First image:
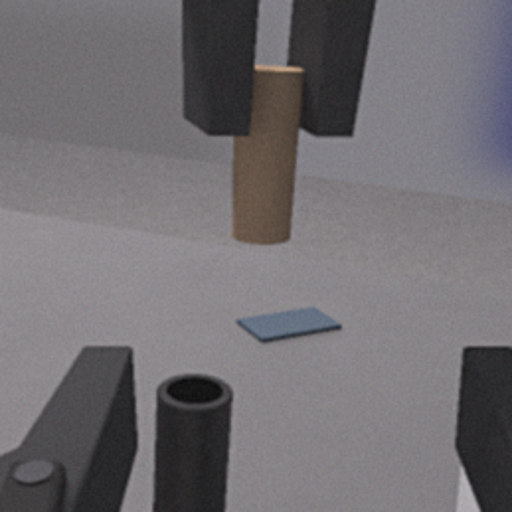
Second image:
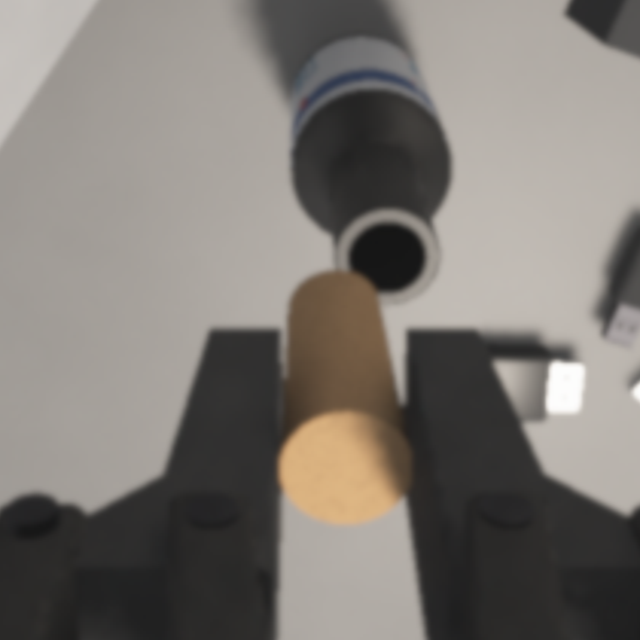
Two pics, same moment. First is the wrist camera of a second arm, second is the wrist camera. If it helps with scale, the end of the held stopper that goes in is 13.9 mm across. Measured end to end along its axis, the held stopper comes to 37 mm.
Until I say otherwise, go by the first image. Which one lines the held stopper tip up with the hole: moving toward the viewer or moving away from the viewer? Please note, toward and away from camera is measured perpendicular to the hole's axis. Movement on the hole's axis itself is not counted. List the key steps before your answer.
The first image: tip at (261, 236), hole at (195, 390)
The second image: tip at (334, 311), hole at (387, 258)
Let g be the gap along the axis, d the offset away from the first image's camera, and s the offset to the right in the first image
s ≈ 13.2 mm
In the first image it looks 34.1 mm out along the axis: 0.88 g + 0.47 d - 0.02 s = 34.1
In the second image it looks 6.1 mm out along the axis: 0.4 g + 0.8 d - 0.45 s = 6.1
Solving: g = 42.3 mm, d = -6.1 mm
=> Away
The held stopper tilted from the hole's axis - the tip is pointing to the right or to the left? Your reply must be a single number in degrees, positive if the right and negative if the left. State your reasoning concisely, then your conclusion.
Tip at (261, 236)
30 mm back along its center line: (267, 100)
If it were straight, that would be at (270, 101)
The difference has a component of 3.1 px to the left
At about 4.71 px/mm, that's 3.1 / 4.71 = 0.7 mm
Its back end leans asin(0.7 / 30) = 1° that way, so its tip points to the right
=> 1
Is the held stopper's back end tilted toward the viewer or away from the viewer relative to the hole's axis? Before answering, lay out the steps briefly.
If it were straight, the held stopper would be seen about 73° from end-on
It's seen about 75° from end-on
Its back end leans 75 - 73 = 2° away from the viewer, so its tip points toward the viewer
=> Away
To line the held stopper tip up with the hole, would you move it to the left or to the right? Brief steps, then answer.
Tip at (261, 236), hole at (195, 390)
Gap along the axis ≈ 42.1 mm
Pushed straight in, it lands at (249, 404)
Its miss has a component of 54.8 px to the right
Scale that way ≈ 4.14 px/mm
Offset = 54.8 / 4.14 = 13.2 mm
=> Left
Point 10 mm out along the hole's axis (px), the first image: (196, 353)
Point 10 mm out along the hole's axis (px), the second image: (391, 281)
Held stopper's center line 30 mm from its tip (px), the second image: (344, 434)
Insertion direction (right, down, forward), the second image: [0.00, -0.33, 0.94]
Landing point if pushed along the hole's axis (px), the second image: (327, 205)
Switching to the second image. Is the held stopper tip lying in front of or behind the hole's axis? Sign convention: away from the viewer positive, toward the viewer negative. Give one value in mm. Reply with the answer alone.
-11.2
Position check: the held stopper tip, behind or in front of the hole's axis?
In front
